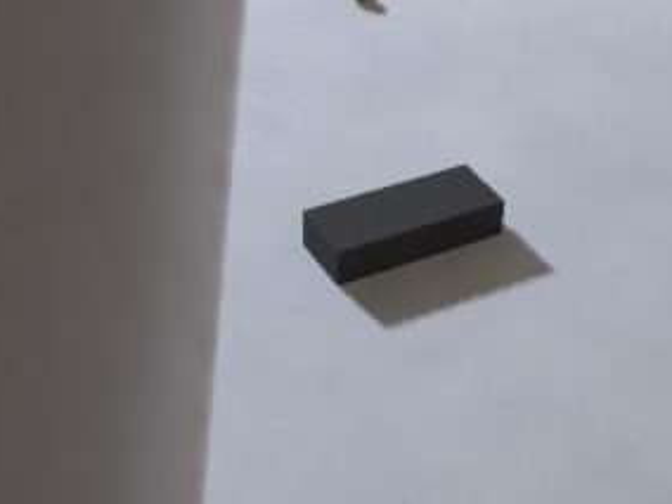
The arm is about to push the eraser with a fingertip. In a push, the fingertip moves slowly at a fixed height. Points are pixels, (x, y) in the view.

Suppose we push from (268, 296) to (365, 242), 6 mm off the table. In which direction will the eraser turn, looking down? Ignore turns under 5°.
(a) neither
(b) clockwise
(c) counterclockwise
a
